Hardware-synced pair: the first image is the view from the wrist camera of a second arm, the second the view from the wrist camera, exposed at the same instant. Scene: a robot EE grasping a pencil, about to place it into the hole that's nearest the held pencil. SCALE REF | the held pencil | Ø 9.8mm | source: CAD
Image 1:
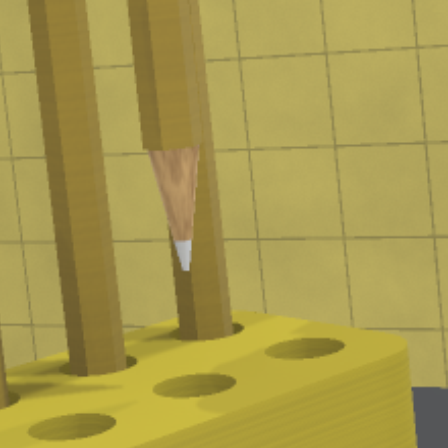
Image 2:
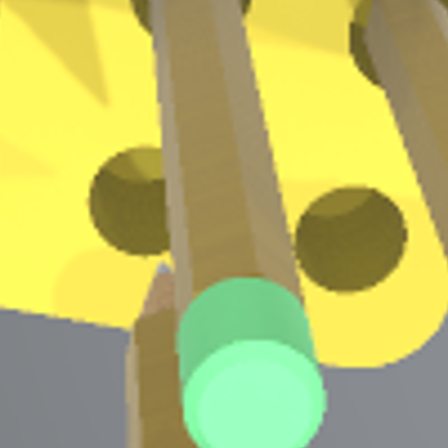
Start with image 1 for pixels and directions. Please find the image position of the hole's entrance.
(194, 385)
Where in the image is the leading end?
(186, 270)
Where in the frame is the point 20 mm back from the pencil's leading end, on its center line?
(173, 147)
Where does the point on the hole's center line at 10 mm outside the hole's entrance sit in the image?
(187, 325)
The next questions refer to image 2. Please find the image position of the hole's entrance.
(145, 202)
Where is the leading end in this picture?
(162, 265)
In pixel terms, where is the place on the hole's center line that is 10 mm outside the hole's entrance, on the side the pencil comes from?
(148, 236)
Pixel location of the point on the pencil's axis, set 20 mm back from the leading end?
(170, 347)
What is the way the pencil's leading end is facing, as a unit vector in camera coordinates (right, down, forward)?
[-0.03, -0.60, 0.80]
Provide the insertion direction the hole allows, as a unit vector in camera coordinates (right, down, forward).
[-0.02, -0.60, 0.80]
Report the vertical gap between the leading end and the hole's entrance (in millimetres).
19
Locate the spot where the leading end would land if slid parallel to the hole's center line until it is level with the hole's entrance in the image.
(157, 200)
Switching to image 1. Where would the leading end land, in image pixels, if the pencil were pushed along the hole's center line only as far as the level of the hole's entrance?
(198, 382)
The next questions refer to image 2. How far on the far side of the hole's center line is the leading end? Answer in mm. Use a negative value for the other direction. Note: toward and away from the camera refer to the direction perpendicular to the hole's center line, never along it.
0
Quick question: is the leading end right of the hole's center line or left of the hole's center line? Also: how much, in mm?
1 mm right
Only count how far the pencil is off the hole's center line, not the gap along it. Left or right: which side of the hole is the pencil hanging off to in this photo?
right
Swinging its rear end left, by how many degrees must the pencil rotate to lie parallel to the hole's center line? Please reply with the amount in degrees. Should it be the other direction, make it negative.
0.4
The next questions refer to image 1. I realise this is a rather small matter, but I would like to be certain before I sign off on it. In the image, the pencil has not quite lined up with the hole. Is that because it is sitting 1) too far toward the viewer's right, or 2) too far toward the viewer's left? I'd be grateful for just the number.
1
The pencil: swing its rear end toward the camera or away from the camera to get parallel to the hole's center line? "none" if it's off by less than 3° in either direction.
none
